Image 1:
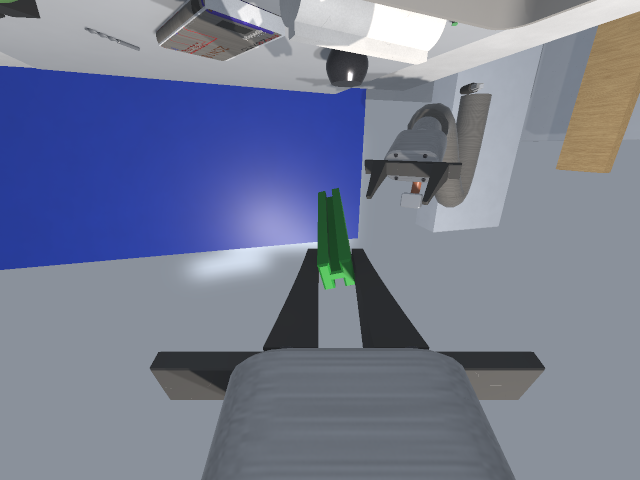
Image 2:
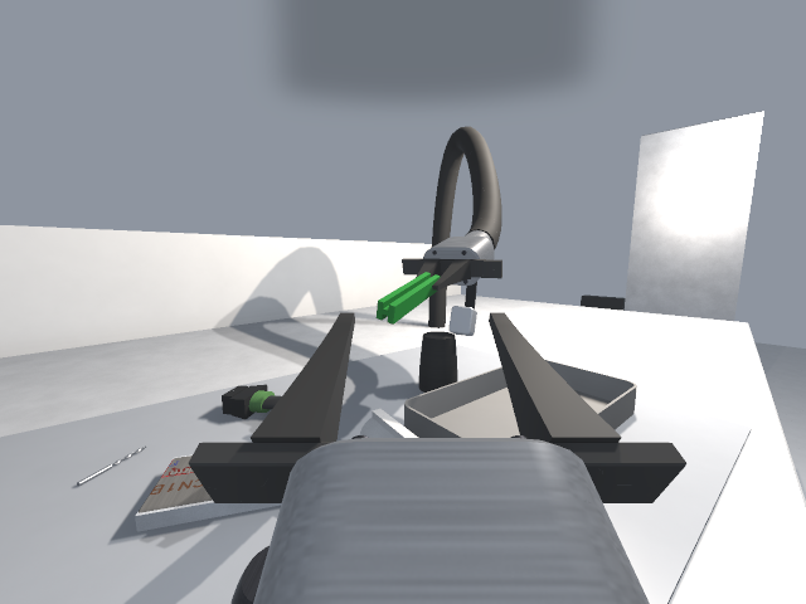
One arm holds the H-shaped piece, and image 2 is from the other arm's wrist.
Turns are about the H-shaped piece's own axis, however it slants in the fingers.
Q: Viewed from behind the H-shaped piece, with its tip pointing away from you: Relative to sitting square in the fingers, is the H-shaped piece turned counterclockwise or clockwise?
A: Counterclockwise

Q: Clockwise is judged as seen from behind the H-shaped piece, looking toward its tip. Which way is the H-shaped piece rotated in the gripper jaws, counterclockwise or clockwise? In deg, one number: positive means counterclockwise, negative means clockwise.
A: 14
